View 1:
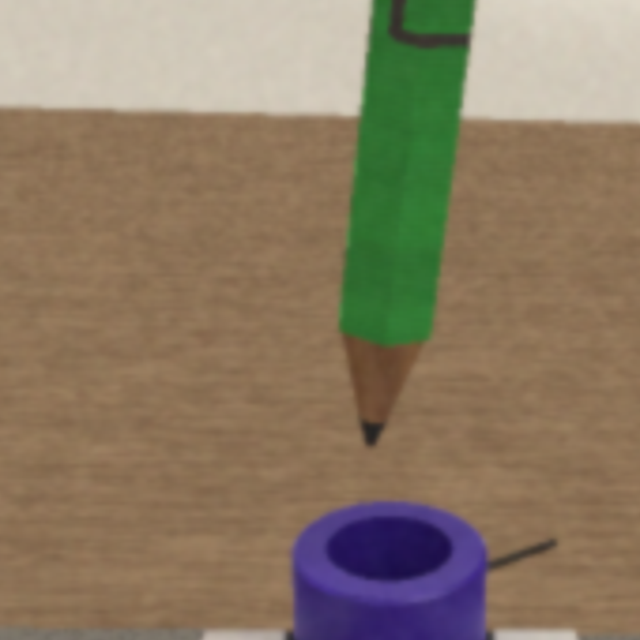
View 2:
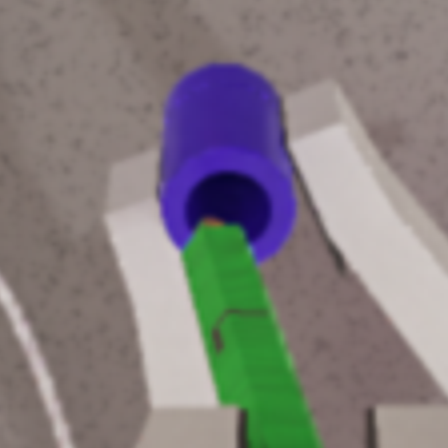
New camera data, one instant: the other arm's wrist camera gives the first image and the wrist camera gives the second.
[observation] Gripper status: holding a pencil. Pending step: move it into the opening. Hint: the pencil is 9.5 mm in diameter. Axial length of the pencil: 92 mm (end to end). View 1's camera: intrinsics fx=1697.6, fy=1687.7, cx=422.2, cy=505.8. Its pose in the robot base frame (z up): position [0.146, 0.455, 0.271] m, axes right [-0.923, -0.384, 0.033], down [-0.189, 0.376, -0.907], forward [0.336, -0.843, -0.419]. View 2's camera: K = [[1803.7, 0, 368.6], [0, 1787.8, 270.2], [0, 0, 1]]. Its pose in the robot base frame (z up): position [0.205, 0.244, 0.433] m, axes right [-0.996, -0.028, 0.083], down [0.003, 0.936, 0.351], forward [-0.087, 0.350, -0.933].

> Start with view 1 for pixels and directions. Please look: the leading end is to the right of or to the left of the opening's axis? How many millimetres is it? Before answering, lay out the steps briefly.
Leading end at (370, 444), opening at (389, 547)
Gap along the axis ≈ 9.2 mm
Pushed straight in, it lands at (370, 528)
Its miss has a component of 18.3 px left
Scale that way ≈ 10.51 px/mm
Offset = 18.3 / 10.51 = 1.7 mm
Answer: left, 1.7 mm
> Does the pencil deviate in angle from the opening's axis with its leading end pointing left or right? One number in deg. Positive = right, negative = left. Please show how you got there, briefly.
Leading end at (370, 444)
30 mm back along its center line: (407, 133)
If it were straight, that would be at (366, 132)
The difference has a component of 40.7 px right
At about 11.81 px/mm, that's 40.7 / 11.81 = 3.4 mm
Its rear end leans asin(3.4 / 30) = 7° that way, so its leading end points left
Answer: -7
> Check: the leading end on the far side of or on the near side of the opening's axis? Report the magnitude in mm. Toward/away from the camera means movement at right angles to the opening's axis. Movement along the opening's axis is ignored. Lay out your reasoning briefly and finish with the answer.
View 1: leading end at (370, 444), opening at (389, 547)
View 2: leading end at (206, 221), opening at (228, 210)
Let g be the gap along the axis, d the offset away from view 1's camera, and s the offset to the right in view 1
s ≈ -1.7 mm
In view 1 it looks 9.7 mm out along the axis: 0.86 g + 0.52 d = 9.7
In view 2 it looks 1.3 mm out along the axis: 0.4 g - 0.85 d - 0.34 s = 1.3
Solving: g = 9.2 mm, d = 3.5 mm
Answer: far side, 3.5 mm
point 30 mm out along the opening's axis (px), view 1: (387, 248)
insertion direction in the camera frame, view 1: [-0.01, 0.87, 0.50]
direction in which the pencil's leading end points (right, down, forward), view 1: [-0.12, 0.87, 0.48]
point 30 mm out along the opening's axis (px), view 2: (232, 309)
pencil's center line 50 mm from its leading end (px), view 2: (258, 389)
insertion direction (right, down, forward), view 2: [-0.09, -0.43, 0.90]
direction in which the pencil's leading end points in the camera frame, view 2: [-0.19, -0.38, 0.90]
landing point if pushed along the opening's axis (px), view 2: (205, 193)
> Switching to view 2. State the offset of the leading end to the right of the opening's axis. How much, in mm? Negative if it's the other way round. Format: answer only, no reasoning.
-3.0
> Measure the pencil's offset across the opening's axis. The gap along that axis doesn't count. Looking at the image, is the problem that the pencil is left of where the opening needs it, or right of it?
It's left of it.
